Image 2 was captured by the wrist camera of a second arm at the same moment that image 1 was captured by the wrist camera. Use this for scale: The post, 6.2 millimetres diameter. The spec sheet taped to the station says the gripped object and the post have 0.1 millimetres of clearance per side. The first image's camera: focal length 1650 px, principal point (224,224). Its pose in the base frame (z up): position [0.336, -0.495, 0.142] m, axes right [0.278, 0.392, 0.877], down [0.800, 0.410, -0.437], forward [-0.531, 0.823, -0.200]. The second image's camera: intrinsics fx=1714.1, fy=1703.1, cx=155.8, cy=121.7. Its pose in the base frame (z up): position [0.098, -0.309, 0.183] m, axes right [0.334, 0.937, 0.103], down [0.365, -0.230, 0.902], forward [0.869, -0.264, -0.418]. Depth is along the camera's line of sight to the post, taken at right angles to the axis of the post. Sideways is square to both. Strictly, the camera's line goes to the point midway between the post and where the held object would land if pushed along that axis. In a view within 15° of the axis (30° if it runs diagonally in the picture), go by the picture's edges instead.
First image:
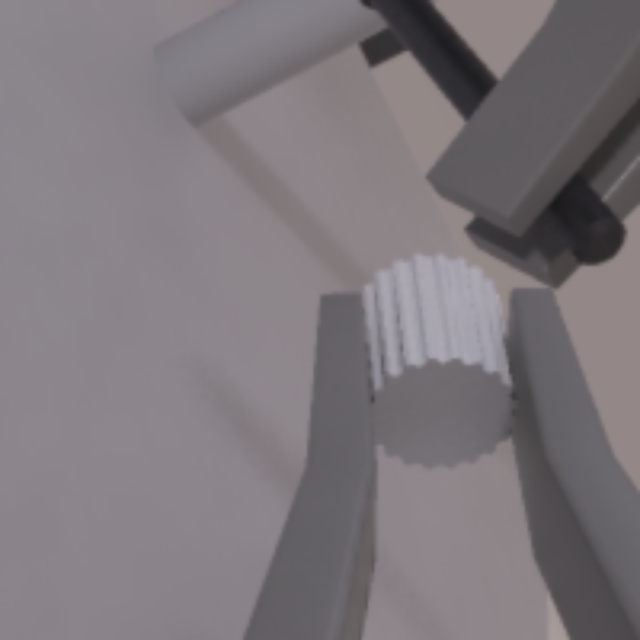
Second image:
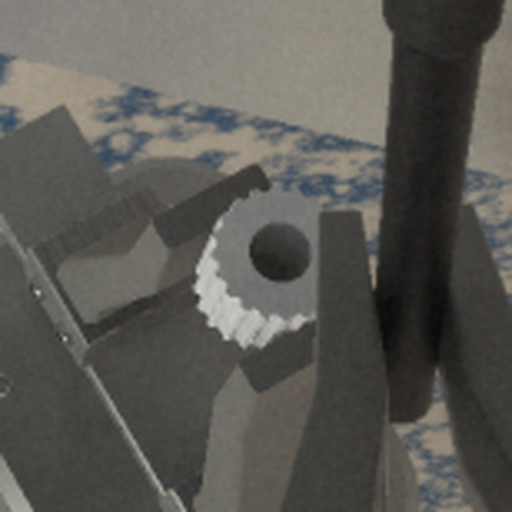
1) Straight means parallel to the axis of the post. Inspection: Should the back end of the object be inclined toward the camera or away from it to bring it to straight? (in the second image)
The back end should be inclined 14.8° toward the camera.
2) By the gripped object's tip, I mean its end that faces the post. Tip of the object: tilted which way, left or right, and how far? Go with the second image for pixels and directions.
10.6° to the right
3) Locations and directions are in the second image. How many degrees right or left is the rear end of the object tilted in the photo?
10.6° left.
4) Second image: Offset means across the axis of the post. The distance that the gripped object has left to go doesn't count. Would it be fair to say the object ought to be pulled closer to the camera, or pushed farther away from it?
pulled
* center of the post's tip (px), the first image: (604,247)
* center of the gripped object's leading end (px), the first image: (427,309)
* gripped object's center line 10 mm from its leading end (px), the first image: (436,377)
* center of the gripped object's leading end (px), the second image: (280,252)
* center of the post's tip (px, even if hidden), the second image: (399,399)
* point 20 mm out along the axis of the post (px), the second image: (390,481)
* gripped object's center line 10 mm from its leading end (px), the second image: (265,275)
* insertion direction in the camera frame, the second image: [-0.07, -0.56, -0.82]
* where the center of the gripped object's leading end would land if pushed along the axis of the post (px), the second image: (280,240)
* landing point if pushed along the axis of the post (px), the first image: (418,295)
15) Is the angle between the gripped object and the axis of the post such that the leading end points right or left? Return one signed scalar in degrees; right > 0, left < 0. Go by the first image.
15.6
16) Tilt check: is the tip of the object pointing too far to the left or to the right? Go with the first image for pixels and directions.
right
